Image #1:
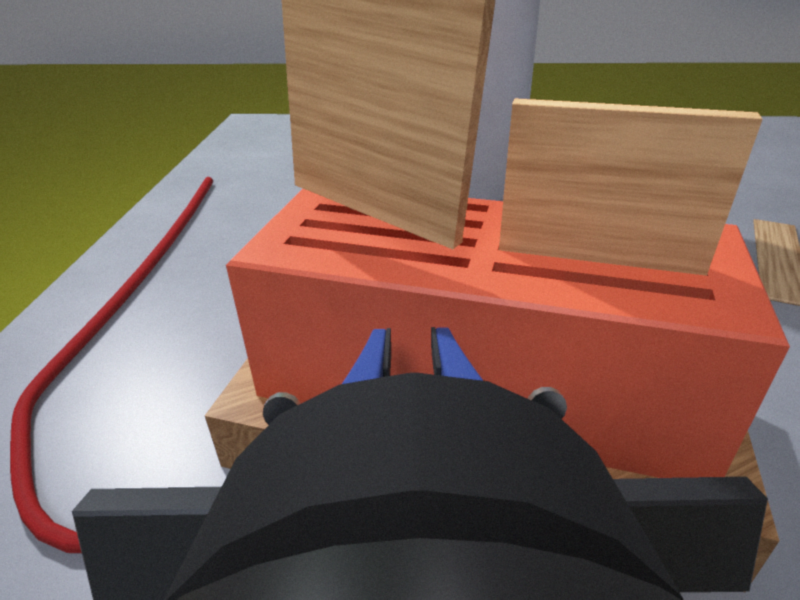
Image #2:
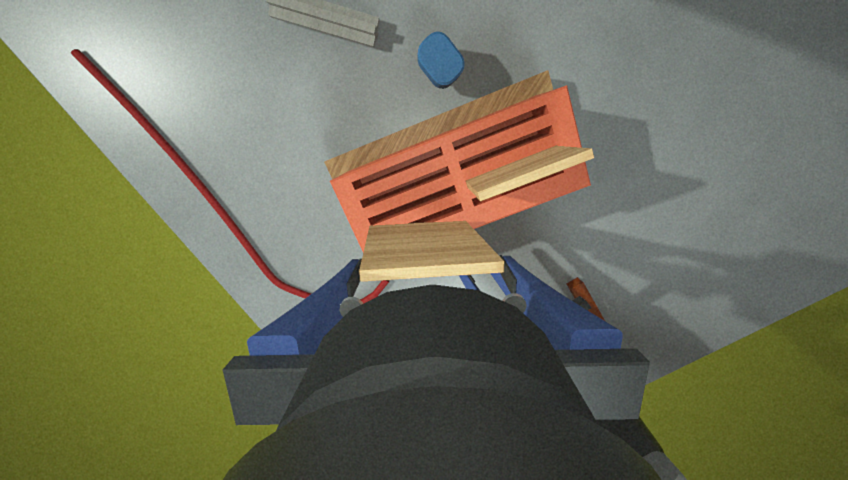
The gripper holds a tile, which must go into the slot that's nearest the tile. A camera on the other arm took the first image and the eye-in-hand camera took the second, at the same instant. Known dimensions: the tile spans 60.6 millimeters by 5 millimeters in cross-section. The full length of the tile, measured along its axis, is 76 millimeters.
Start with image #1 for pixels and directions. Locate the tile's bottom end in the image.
(372, 212)
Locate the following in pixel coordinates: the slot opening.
(374, 251)
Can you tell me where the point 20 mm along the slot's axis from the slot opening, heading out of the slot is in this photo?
(371, 193)
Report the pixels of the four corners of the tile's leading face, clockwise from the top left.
(294, 185), (305, 180), (462, 243), (453, 250)
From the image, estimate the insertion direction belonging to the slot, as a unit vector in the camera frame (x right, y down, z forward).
[0.02, 0.81, 0.58]
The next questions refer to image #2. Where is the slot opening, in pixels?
(419, 223)
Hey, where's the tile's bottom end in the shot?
(418, 226)
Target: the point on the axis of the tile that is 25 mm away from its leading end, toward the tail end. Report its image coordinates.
(421, 237)
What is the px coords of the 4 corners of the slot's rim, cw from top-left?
(375, 235), (461, 202), (463, 210), (378, 243)
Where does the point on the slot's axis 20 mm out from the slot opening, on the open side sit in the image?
(419, 231)
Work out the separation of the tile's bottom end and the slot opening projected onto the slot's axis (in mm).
13
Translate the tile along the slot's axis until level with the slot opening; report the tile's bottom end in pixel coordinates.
(418, 221)
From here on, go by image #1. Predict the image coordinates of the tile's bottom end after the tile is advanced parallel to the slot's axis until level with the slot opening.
(374, 249)
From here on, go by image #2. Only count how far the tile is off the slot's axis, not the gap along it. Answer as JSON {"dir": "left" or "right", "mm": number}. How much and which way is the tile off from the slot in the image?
{"dir": "left", "mm": 1}
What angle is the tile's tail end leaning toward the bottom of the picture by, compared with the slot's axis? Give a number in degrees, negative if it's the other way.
-1
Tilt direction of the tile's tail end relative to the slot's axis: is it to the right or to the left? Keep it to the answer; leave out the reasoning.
right
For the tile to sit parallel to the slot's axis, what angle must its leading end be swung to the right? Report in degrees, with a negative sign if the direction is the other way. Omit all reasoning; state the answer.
5
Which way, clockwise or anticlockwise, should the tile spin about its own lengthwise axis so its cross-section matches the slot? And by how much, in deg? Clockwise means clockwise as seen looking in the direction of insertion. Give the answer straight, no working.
20° anticlockwise
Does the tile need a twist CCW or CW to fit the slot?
It needs a 20° twist CCW.
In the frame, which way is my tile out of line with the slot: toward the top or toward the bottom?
top
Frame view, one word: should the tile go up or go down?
down
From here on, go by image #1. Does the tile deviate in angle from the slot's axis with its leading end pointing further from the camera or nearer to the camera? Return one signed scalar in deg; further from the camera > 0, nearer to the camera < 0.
3
